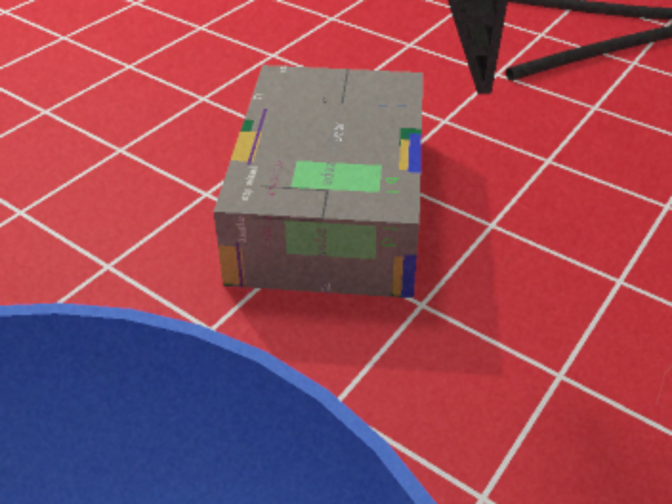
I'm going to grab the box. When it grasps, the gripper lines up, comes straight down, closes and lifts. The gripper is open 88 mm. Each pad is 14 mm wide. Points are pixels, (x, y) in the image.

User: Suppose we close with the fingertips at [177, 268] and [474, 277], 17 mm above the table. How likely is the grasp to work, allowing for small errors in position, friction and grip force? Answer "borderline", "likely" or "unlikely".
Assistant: borderline
